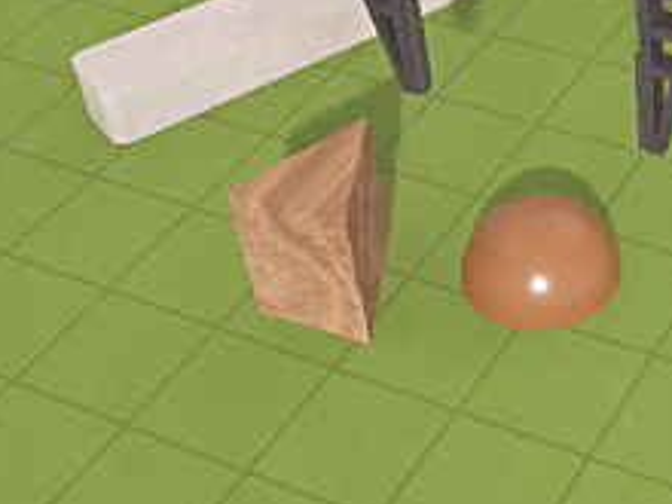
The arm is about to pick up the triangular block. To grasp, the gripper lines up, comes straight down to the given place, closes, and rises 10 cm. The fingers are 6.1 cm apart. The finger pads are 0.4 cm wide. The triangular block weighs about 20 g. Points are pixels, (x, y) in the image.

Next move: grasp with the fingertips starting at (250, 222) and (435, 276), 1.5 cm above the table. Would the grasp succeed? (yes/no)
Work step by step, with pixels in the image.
Way in: clear.
The fingers overlap it by 3.0 cm from their tips.
Width at the pads: 2.1 cm
Once gripped, the pads press on it about 25° from head-on.
Weight: about 20 g
Center of mass: (327, 237), 0.4 cm horizontally from the middle of where it's gripped
The pads can hold that.
Answer: yes
